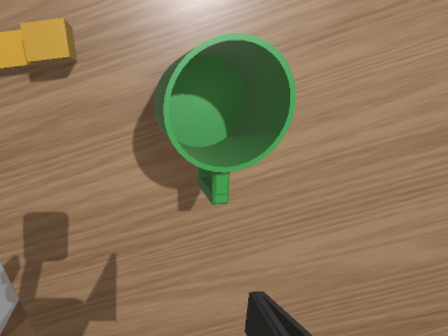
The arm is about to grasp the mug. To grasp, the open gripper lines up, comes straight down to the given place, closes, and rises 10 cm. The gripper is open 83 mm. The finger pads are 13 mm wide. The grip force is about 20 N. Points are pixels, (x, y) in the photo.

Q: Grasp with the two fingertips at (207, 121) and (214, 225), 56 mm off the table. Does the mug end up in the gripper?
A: Yes
